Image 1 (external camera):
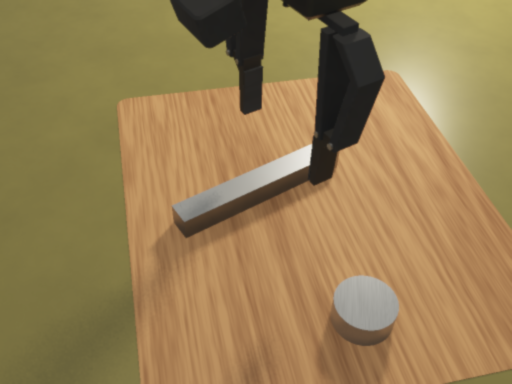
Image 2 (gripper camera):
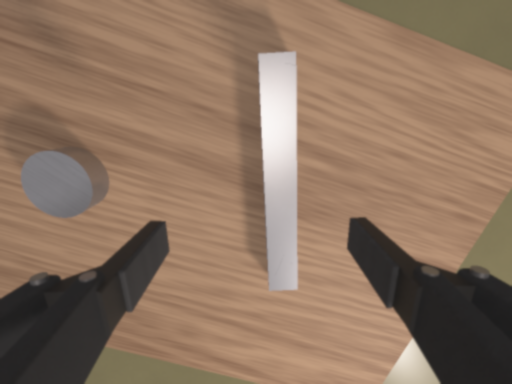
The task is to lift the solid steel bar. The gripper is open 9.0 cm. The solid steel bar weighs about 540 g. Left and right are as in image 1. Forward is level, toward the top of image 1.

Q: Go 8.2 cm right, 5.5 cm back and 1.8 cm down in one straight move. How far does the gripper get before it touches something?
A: All the way
